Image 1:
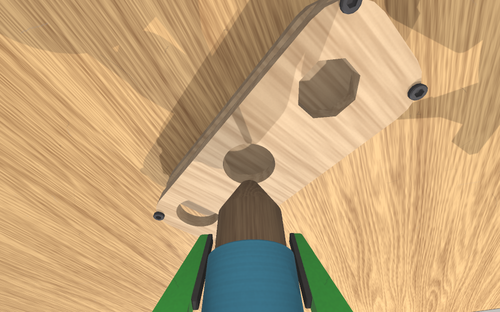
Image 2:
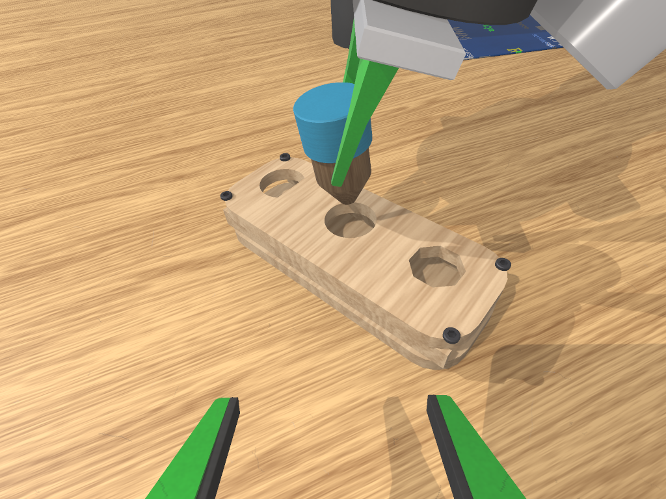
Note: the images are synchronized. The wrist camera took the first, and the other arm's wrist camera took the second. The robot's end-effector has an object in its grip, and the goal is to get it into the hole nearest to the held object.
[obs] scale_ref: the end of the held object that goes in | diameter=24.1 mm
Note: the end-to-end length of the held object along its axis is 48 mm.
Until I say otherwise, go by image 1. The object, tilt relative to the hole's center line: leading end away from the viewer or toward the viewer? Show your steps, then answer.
If it were straight, the object would be seen about 45° from end-on
It's seen about 51° from end-on
Its tail end leans 51 - 45 = 6° away from the viewer, so its leading end points toward the viewer
Answer: Toward

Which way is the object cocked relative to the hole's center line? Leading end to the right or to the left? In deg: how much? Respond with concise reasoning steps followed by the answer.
Leading end at (249, 185)
30 mm back along its center line: (251, 257)
If it were straight, that would be at (249, 252)
The difference has a component of 1.6 px to the right
At about 3.08 px/mm, that's 1.6 / 3.08 = 0.5 mm
Its tail end leans asin(0.5 / 30) = 1° that way, so its leading end points to the left
Answer: Left, 1°
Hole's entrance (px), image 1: (249, 165)
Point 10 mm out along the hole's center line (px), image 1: (249, 179)
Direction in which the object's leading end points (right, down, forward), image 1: [-0.03, -0.68, 0.73]
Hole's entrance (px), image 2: (350, 219)
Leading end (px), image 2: (348, 198)
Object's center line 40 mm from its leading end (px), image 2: (333, 120)
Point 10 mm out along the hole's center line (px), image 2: (350, 203)
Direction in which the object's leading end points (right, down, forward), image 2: [0.17, 0.65, 0.74]
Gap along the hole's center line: 12.9 mm
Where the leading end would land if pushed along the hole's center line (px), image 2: (348, 219)
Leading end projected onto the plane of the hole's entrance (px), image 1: (249, 166)
